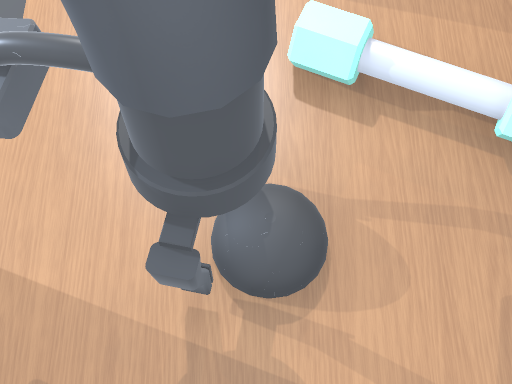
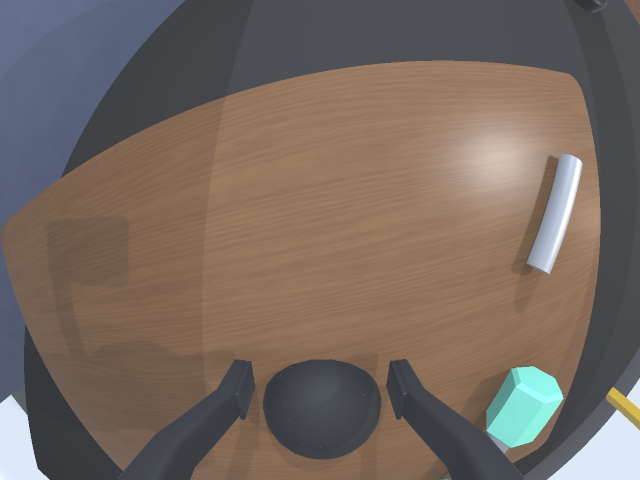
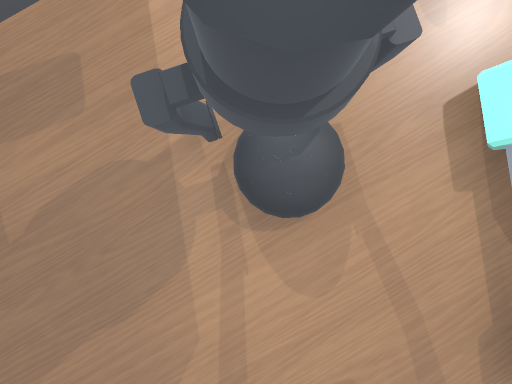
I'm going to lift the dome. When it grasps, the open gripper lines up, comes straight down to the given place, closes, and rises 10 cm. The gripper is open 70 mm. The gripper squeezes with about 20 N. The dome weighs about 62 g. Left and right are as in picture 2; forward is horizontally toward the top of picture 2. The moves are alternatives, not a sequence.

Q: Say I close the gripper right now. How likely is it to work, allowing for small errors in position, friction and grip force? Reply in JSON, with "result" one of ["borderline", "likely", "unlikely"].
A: {"result": "unlikely"}

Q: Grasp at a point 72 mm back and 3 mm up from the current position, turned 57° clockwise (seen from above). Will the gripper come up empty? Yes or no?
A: Yes

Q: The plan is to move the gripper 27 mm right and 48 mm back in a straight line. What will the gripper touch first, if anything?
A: The dome

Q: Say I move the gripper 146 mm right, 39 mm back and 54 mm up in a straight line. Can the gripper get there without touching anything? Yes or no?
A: No
